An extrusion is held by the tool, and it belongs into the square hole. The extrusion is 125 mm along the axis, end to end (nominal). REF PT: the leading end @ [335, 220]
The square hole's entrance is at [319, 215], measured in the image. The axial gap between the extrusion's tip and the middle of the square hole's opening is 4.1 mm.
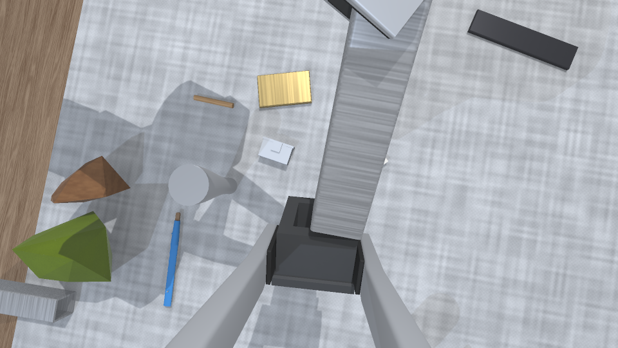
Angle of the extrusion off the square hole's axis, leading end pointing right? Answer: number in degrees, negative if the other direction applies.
-6
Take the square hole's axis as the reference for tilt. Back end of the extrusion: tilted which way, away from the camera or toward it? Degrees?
Toward the camera, 2°
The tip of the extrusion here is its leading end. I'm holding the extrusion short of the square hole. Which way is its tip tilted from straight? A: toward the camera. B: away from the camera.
B
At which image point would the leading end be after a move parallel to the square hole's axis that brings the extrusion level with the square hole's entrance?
[334, 229]
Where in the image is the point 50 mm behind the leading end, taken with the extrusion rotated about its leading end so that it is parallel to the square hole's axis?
[350, 95]
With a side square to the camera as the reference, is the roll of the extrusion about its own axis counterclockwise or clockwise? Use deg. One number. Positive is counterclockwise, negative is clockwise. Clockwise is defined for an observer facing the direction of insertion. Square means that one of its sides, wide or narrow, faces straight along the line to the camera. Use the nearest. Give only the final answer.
+8
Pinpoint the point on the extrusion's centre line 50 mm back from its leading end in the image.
[365, 98]
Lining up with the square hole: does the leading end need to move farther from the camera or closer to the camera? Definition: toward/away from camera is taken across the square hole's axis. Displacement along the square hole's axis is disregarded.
farther
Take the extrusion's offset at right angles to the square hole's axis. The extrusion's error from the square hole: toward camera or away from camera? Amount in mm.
Toward camera, 9.3 mm.
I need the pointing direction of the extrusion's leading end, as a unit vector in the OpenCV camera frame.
[-0.16, 0.89, 0.42]
